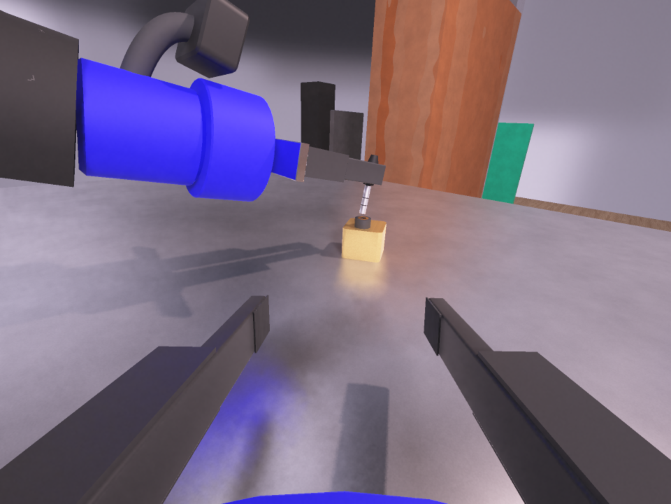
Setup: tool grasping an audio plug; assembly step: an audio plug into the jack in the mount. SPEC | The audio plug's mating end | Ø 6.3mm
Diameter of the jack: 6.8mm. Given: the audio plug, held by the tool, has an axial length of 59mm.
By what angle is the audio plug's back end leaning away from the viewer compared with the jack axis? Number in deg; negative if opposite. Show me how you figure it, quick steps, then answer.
If it were straight, the audio plug would be seen about 75° from end-on
It's seen about 82° from end-on
Its back end leans 82 - 75 = 7° away from the viewer, so its leading end points toward the viewer
So: 7

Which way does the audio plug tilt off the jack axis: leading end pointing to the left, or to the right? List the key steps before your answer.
Leading end at [362, 214]
50 mm back along its center line: [372, 164]
If it were straight, that would be at [365, 163]
The difference has a component of 7.0 px to the right
At about 1.03 px/mm, that's 7.0 / 1.03 = 6.8 mm
Its back end leans asin(6.8 / 50) = 8° that way, so its leading end points to the left
So: left
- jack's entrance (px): [363, 218]
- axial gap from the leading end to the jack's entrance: 4.3 mm
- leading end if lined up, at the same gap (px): [363, 213]
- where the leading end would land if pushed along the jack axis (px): [361, 218]
